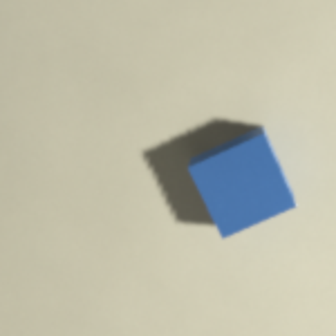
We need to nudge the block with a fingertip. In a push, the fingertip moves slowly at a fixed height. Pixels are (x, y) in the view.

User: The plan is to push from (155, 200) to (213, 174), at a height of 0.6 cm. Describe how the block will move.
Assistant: It slides, and turns clockwise by about 25° (seen from above).
